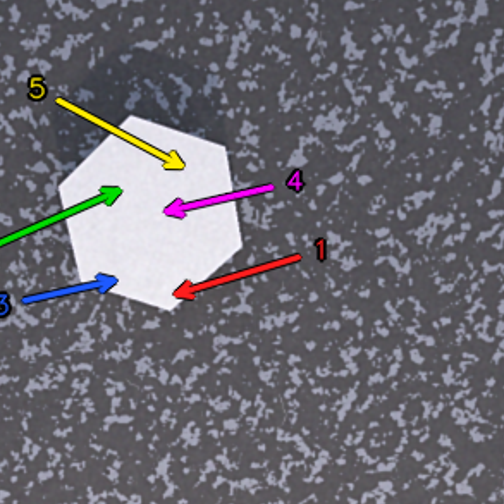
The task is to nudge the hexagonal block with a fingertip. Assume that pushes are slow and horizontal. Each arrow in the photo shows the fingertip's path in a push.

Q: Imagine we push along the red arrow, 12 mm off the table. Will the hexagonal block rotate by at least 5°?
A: Yes
